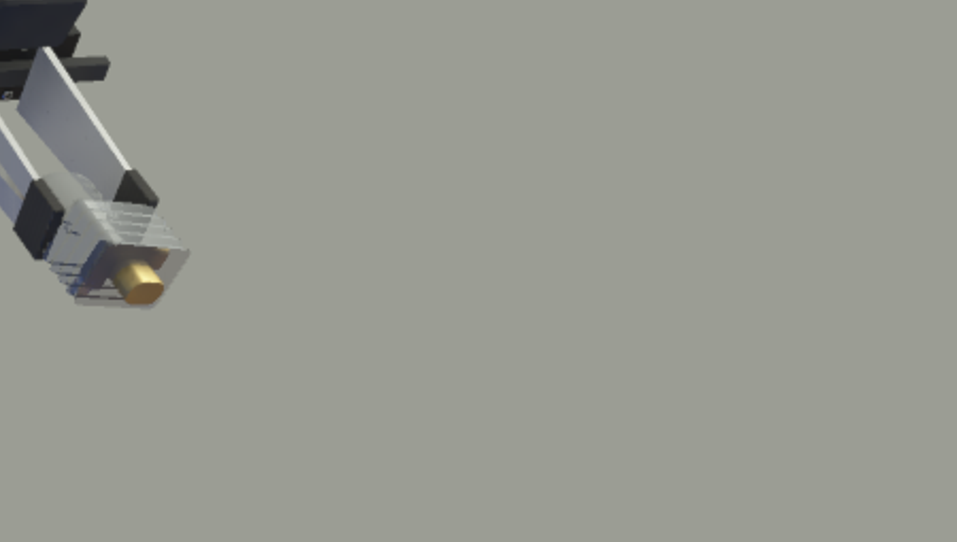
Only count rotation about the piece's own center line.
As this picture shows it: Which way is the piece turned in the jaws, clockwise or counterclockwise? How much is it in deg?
clockwise, 13 degrees
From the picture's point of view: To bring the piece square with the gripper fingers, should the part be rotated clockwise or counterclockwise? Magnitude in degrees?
counterclockwise, 13 degrees
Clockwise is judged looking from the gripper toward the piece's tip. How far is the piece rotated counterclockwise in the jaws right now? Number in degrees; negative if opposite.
13
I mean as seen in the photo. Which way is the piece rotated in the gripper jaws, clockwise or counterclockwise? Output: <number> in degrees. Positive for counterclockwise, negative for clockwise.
-13
